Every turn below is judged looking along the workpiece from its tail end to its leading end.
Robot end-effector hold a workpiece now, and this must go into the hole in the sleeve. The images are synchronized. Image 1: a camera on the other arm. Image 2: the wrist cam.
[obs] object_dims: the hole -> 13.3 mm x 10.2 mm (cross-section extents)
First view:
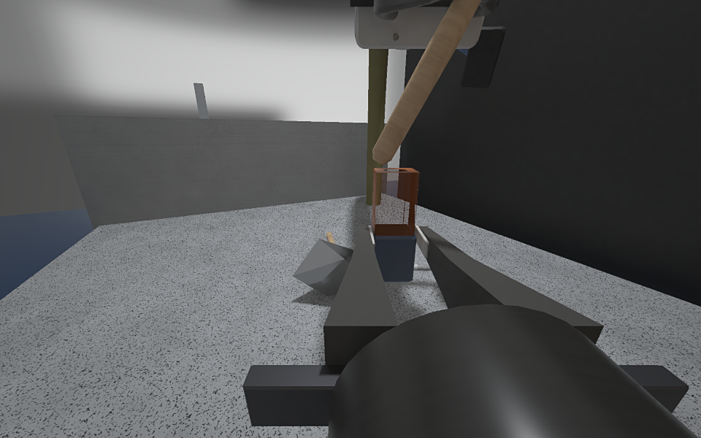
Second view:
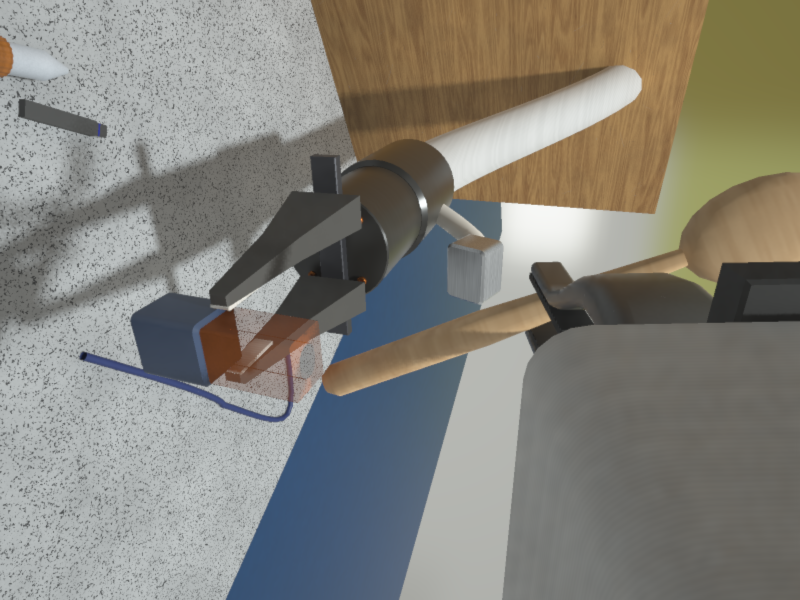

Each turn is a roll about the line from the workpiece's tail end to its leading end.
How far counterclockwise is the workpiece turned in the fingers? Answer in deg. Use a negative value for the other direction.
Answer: -20
